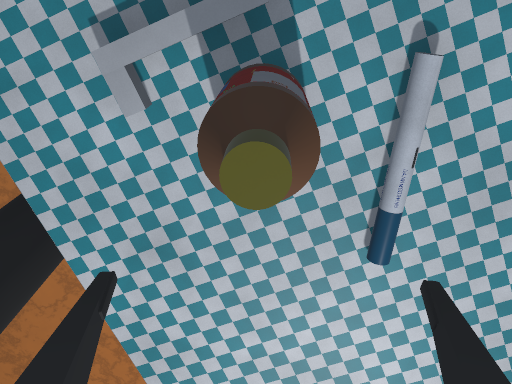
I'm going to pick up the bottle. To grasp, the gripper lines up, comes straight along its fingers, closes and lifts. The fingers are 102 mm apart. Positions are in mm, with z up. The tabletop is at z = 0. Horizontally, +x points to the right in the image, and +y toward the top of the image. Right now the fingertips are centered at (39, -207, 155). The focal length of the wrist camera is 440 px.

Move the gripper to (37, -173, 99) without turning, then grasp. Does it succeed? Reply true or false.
true

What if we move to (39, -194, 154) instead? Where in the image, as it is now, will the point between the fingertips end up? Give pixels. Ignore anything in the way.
(267, 242)
